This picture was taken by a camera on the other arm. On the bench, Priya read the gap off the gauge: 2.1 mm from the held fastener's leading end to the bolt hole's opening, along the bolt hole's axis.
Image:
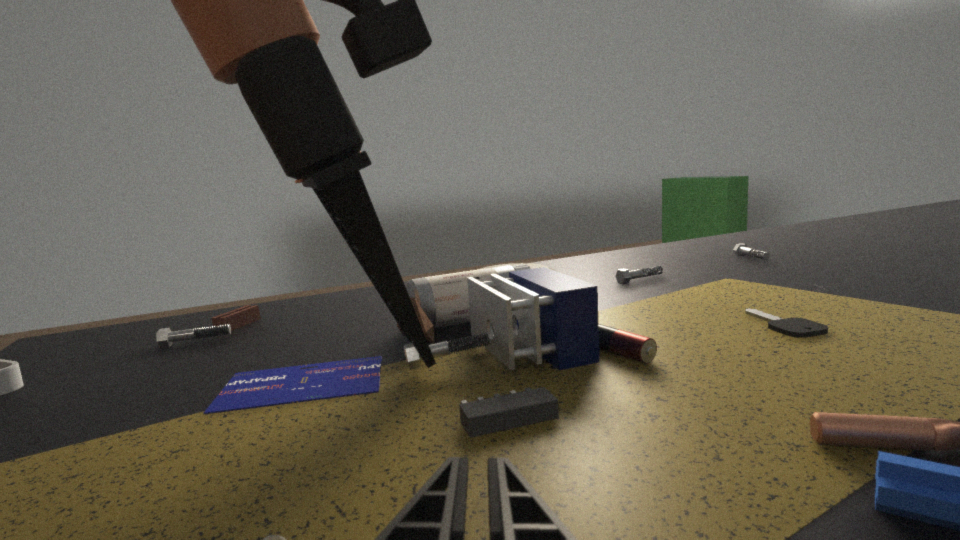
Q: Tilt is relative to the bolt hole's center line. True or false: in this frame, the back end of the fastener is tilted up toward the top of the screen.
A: False

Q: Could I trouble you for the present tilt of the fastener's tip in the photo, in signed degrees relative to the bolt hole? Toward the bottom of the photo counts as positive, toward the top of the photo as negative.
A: -3°

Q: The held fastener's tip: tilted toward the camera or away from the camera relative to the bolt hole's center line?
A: toward

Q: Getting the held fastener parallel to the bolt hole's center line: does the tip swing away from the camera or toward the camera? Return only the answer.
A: away

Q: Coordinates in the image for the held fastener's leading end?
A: [488, 338]

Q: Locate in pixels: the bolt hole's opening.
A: [490, 329]

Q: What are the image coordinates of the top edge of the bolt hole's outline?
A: [488, 322]

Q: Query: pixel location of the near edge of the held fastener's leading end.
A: [489, 338]

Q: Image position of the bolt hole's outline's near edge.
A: [492, 328]

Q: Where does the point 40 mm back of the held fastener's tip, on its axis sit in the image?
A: [419, 354]

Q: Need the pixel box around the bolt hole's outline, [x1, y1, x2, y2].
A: [487, 322, 492, 336]

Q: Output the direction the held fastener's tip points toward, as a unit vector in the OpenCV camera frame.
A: [0.97, -0.20, 0.15]

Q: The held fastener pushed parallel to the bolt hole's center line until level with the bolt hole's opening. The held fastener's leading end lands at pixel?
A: [492, 337]
